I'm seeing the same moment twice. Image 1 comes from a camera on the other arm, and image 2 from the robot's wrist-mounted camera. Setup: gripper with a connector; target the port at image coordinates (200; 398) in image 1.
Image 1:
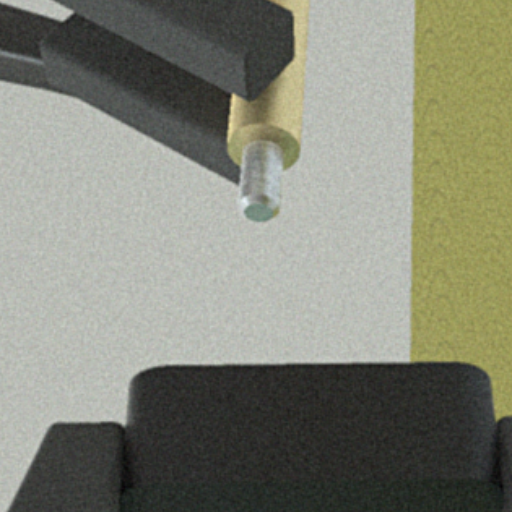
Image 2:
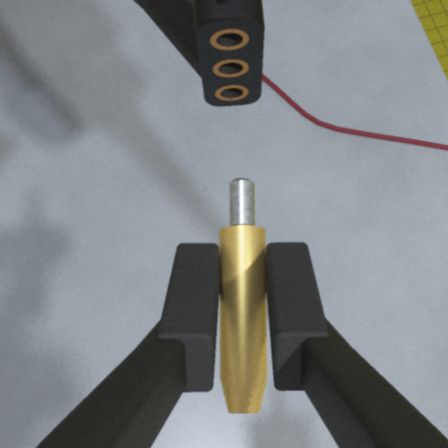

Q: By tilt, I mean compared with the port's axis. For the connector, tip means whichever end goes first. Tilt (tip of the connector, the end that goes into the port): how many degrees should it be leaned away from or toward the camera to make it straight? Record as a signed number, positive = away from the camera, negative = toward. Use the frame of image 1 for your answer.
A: -4.5°
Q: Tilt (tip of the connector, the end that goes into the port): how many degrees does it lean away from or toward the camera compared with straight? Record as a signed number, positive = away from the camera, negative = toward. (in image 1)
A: 4.5°
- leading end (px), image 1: [258, 212]
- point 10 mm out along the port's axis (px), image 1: [203, 331]
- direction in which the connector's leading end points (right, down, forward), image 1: [-0.03, 0.86, -0.52]
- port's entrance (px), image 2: [229, 39]
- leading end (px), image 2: [241, 180]
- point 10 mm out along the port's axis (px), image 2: [233, 82]
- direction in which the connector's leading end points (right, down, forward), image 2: [-0.01, -0.99, 0.17]
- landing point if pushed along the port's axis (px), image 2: [230, 54]
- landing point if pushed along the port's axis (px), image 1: [255, 399]
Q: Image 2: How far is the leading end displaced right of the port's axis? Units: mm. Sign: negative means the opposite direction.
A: 0
